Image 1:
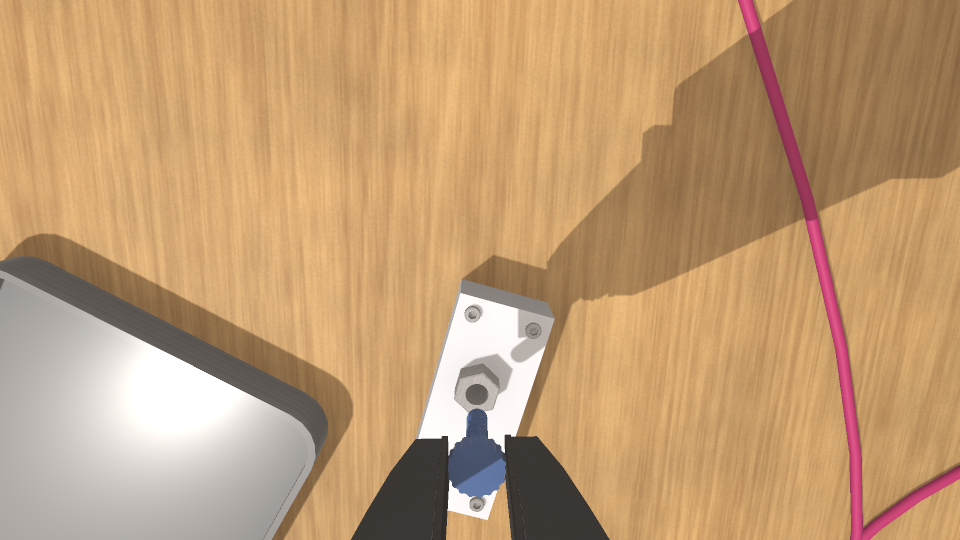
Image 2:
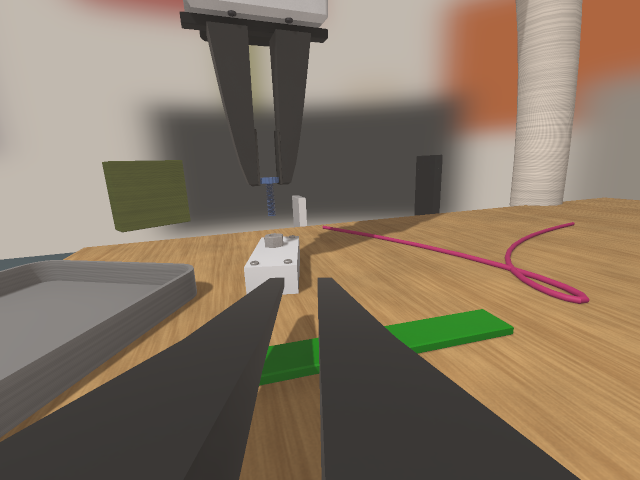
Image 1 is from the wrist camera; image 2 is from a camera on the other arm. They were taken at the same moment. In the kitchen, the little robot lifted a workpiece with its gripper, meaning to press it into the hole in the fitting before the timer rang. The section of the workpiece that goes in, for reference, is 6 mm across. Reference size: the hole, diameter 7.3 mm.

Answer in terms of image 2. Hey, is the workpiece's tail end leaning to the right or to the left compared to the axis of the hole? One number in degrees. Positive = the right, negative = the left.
-1
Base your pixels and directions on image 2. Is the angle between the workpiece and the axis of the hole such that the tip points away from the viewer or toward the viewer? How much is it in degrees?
Toward, 1 degree
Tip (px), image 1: (477, 417)
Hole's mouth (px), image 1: (476, 394)
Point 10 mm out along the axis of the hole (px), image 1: (477, 409)
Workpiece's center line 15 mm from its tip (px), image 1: (476, 444)
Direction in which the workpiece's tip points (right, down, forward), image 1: [0.01, -0.20, 0.98]
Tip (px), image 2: (272, 215)
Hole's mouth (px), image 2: (273, 235)
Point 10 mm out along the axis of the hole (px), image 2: (272, 221)
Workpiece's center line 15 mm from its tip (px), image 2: (270, 194)
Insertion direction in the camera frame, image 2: [0.04, 0.97, 0.24]
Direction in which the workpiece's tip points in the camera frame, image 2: [0.05, 0.97, 0.22]
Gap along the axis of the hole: 15 mm
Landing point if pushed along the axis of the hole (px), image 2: (273, 235)
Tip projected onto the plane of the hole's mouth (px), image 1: (476, 394)
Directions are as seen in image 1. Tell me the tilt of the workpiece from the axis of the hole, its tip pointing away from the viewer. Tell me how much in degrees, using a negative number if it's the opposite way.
2
